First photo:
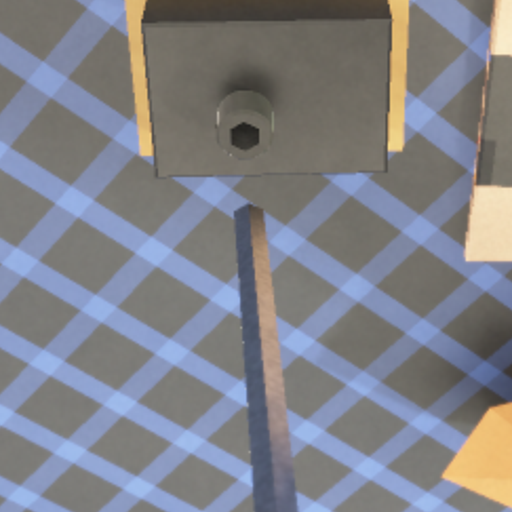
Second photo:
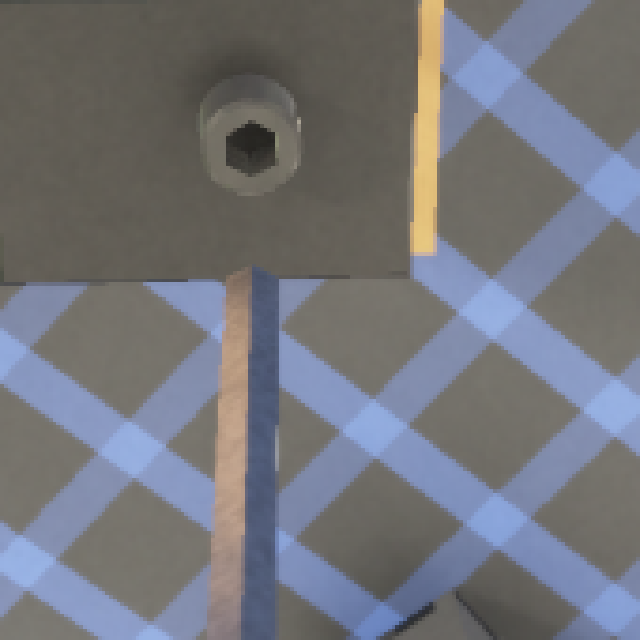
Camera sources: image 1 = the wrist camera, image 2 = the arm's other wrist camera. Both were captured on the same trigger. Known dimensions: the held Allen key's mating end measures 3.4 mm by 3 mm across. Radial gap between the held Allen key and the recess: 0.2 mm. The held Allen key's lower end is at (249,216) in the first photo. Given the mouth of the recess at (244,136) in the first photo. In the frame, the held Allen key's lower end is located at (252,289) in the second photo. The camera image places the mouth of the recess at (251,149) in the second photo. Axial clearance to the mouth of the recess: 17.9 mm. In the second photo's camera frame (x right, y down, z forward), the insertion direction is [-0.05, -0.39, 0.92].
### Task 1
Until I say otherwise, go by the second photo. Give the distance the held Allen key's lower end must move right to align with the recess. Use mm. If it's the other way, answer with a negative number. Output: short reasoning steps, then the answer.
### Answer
Leading end at (252,289), recess at (251,149)
Gap along the axis ≈ 17.9 mm
Pushed straight in, it lands at (238,167)
Its miss has a component of 15.8 px left
Scale that way ≈ 15.48 px/mm
Offset = 15.8 / 15.48 = 1.0 mm
Answer: +1.0

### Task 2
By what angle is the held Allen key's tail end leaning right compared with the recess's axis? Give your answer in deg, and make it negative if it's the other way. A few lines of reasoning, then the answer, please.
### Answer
Leading end at (252,289)
20 mm back along its center line: (246,503)
If it were straight, that would be at (274,476)
The difference has a component of 32.0 px left
At about 21.2 px/mm, that's 32.0 / 21.2 = 1.5 mm
Its tail end leans asin(1.5 / 20) = 4° that way, so its leading end points right
Answer: -4

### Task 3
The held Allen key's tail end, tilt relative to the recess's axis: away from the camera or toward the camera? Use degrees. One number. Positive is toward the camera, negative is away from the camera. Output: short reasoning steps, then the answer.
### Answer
Leading end at (252,289)
20 mm back along its center line: (246,503)
If it were straight, that would be at (274,476)
The difference has a component of 24.2 px away from the camera
At about 18.18 px/mm, that's 24.2 / 18.18 = 1.3 mm
Its tail end leans asin(1.3 / 20) = 4° that way, so its leading end points toward the camera
Answer: -4

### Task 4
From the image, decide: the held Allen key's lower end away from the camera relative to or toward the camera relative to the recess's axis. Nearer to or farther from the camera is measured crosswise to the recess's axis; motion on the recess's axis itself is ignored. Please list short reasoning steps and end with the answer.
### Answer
The second photo: leading end at (252,289), recess at (251,149)
The first photo: leading end at (249,216), recess at (244,136)
Let g be the gap along the axis, d the offset away from the second photo's camera, and s the offset to the right in the second photo
s ≈ -1.0 mm
In the second photo it looks 7.8 mm out along the axis: 0.38 g + 0.93 d + 0.01 s = 7.8
In the first photo it looks 8.0 mm out along the axis: 0.51 g - 0.84 d + 0.16 s = 8.0
Solving: g = 17.8 mm, d = 1.1 mm
Answer: Away
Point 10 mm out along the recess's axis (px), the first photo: (242,184)
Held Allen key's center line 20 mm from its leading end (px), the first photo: (259,336)
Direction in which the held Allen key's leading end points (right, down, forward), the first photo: [-0.12, -0.45, 0.88]
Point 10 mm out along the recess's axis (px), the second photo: (260,212)
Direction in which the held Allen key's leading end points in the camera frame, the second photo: [0.01, -0.46, 0.89]
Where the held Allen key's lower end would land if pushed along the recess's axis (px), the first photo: (251,127)

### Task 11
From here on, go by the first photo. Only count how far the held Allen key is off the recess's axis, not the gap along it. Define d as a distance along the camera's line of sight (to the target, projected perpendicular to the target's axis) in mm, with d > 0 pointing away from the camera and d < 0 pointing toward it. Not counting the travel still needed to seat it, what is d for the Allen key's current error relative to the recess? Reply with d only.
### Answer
-1.3

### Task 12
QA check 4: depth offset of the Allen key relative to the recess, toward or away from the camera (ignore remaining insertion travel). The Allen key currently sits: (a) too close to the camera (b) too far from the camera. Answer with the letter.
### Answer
a
